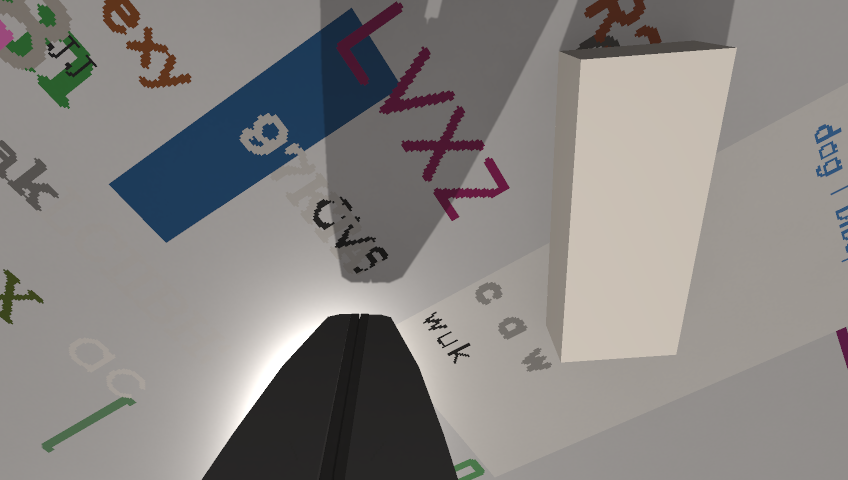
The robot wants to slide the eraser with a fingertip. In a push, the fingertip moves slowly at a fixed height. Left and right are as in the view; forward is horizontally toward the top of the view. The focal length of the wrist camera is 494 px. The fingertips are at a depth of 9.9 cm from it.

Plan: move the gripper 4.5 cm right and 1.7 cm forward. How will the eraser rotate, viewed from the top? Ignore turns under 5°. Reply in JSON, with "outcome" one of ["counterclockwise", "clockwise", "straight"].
{"outcome": "counterclockwise"}
